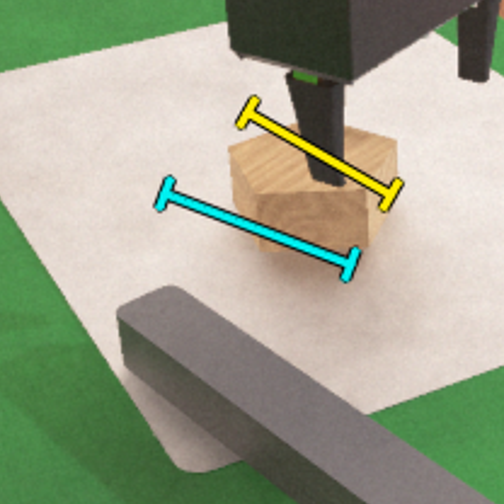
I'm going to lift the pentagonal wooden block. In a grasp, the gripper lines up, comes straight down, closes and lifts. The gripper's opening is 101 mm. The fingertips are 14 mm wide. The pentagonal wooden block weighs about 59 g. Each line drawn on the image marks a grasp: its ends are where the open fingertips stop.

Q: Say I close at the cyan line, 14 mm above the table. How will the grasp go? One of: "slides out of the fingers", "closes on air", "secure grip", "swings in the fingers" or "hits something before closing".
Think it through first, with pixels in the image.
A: Open fingertips: [164, 193] and [350, 264]
Way in: clear.
The fingers overlap it by 14 mm from their tips.
They meet a corner or a slope.
That's too steep for friction to hold.
Answer: slides out of the fingers
